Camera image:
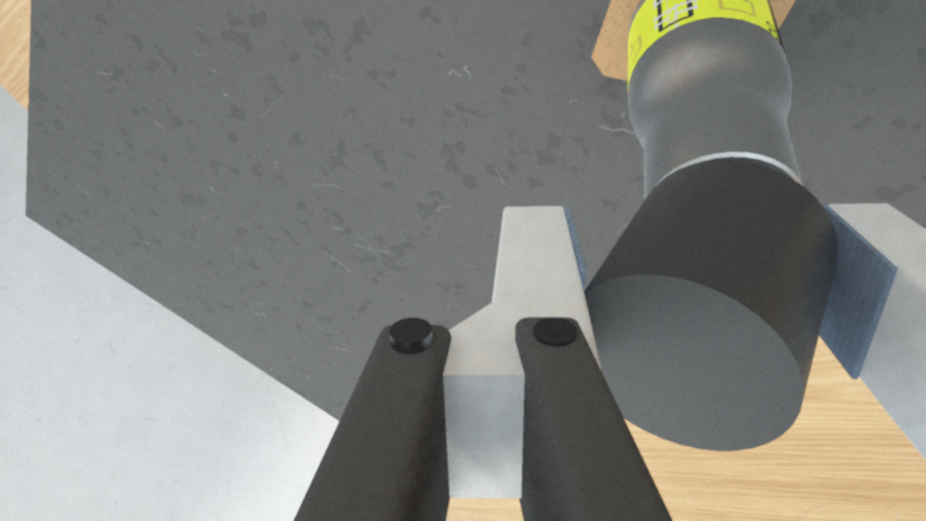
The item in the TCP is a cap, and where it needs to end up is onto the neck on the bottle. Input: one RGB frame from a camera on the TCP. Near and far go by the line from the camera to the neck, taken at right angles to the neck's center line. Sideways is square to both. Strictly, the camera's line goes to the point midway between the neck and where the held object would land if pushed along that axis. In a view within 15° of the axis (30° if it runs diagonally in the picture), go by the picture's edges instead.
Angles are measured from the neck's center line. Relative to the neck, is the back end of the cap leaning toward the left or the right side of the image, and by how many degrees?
Toward the left side, 17.3 degrees
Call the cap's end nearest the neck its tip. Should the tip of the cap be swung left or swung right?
It should be swung left.
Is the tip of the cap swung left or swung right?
It's swung right.
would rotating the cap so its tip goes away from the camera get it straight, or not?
no
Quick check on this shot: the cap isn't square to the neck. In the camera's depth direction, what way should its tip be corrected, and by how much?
Toward the camera, 14.7°
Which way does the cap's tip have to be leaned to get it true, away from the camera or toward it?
Toward
